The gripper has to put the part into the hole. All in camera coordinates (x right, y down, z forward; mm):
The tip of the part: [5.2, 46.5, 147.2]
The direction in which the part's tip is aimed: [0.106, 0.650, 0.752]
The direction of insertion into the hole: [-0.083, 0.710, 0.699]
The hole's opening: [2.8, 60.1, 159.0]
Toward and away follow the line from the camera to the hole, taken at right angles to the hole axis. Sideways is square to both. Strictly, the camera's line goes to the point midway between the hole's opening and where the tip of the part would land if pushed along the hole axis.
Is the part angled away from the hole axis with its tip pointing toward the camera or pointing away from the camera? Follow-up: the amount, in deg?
Away, 7 deg

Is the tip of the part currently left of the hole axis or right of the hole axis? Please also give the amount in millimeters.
Right, 1 mm

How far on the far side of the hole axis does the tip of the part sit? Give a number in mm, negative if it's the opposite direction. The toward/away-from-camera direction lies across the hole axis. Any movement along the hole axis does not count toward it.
1

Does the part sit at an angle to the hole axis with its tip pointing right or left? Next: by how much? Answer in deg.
Right, 10 deg
